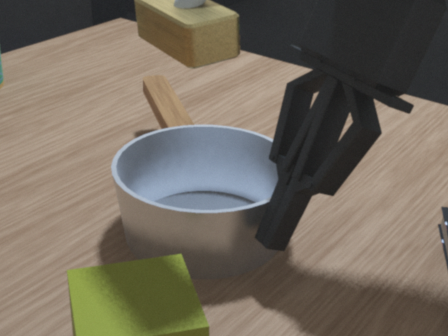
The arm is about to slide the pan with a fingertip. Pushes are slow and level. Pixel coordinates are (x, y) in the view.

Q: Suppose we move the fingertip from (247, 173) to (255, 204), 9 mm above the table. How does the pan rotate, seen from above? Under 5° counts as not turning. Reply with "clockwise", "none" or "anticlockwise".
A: clockwise

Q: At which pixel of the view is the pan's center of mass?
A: (202, 200)

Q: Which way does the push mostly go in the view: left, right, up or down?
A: down
